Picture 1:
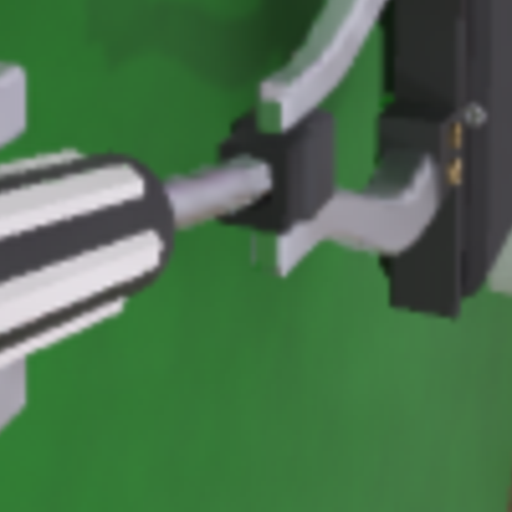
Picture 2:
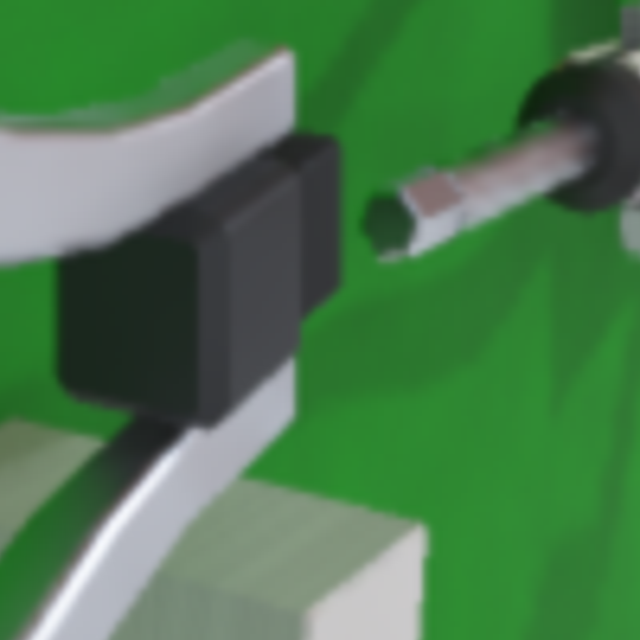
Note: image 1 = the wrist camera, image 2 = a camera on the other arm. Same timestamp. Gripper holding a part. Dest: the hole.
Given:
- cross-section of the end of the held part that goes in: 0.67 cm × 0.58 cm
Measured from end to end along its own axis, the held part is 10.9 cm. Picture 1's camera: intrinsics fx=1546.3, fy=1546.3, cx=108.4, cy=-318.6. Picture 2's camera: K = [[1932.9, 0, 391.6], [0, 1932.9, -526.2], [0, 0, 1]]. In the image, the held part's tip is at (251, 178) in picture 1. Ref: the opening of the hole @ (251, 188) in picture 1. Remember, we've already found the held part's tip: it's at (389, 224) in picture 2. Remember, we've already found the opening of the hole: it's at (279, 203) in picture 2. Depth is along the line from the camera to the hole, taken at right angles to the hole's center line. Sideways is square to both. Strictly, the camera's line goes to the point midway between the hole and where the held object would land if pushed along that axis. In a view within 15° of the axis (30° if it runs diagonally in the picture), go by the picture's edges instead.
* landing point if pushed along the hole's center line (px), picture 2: (324, 280)
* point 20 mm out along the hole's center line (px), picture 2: (377, 129)
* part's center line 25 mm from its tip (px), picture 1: (195, 196)
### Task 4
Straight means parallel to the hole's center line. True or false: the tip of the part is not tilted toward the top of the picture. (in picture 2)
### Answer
False
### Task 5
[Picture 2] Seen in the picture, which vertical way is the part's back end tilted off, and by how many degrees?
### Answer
Down, 7.4°
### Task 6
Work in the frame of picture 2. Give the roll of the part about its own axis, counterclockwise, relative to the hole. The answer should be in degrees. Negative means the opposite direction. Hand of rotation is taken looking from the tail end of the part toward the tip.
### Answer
+16.5
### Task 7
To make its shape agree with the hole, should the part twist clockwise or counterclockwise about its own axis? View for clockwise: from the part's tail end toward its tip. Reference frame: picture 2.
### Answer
clockwise
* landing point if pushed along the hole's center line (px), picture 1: (278, 155)
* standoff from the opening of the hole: 0.0131 m
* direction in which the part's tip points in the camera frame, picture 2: [-0.40, -0.17, -0.90]
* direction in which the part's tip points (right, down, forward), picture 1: [0.39, 0.19, 0.90]
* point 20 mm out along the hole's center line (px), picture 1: (208, 226)
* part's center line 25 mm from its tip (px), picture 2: (489, 179)
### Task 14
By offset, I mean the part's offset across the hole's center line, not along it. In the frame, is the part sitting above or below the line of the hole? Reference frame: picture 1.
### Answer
Above
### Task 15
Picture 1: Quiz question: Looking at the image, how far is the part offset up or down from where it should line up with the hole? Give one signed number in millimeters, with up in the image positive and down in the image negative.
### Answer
+5.7 mm
